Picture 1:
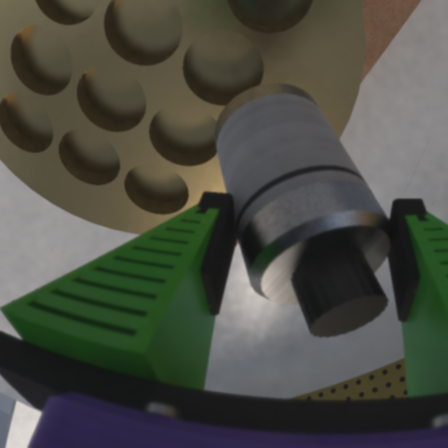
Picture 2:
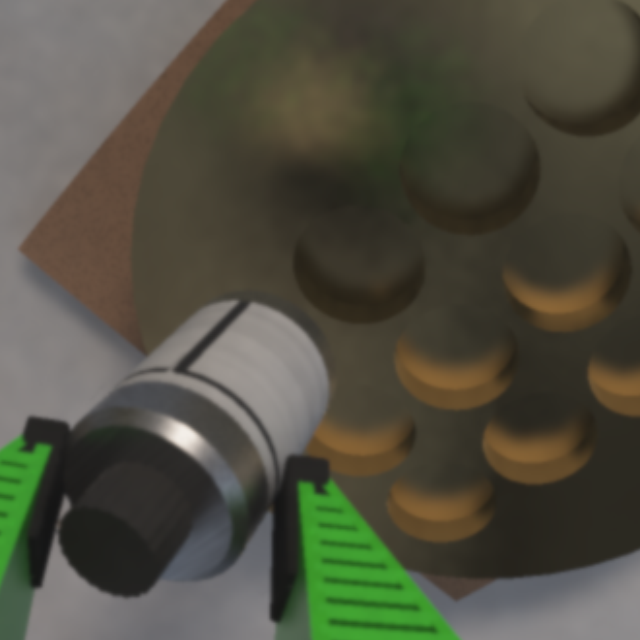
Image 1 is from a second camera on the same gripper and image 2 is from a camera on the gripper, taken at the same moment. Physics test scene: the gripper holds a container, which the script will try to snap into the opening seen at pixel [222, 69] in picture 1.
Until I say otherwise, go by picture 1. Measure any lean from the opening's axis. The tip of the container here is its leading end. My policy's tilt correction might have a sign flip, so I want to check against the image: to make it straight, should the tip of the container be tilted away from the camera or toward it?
The tip should be tilted away from the camera.

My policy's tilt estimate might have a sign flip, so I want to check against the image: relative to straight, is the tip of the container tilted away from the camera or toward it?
The tip is tilted toward the camera.

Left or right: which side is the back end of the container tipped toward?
Right

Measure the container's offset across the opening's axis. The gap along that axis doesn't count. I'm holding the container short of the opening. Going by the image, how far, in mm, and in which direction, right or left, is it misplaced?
16.5 mm, right

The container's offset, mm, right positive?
16.5 mm

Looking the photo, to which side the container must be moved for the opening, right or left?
Left

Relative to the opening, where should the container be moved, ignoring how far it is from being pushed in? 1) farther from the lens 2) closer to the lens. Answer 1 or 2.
1

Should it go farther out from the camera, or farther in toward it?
Farther out from the camera, 3.1 mm.
